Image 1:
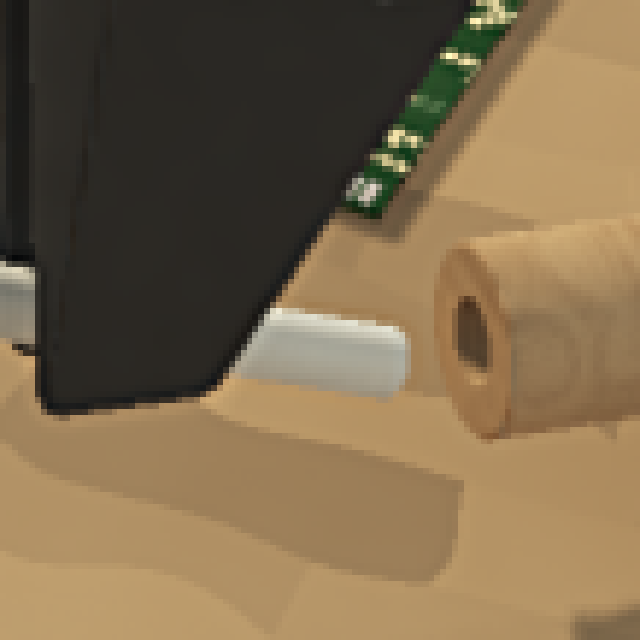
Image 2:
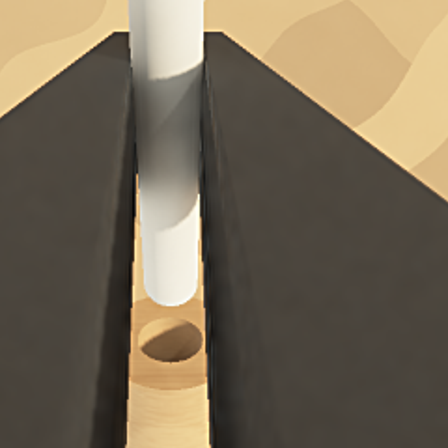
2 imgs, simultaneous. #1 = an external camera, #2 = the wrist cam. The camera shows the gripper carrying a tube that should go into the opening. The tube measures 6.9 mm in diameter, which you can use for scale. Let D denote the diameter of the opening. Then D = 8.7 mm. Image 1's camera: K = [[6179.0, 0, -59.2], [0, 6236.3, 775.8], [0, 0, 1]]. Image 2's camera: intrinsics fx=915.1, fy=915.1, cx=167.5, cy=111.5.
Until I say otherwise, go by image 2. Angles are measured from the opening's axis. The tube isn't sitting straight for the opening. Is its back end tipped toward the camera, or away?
Toward
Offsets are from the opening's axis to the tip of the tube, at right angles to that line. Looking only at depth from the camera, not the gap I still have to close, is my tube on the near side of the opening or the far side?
It's on the far side.
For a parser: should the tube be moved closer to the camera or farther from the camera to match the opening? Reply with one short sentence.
It should be moved closer to the camera.
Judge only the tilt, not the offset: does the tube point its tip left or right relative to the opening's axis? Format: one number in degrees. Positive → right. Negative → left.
+1
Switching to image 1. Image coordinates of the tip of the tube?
(388, 363)
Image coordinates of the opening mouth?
(472, 341)
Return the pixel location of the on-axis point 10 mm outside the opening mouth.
(375, 355)
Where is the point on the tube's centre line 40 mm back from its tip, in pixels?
(35, 308)
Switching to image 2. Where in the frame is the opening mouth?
(170, 339)
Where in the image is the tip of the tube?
(170, 282)
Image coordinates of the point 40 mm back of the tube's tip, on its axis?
(166, 65)
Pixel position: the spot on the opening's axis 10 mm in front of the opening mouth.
(170, 279)
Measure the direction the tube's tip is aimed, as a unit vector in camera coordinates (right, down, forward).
[0.01, 0.67, 0.75]
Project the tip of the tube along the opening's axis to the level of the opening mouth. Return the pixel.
(170, 332)
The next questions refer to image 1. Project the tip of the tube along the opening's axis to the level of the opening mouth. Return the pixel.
(470, 351)
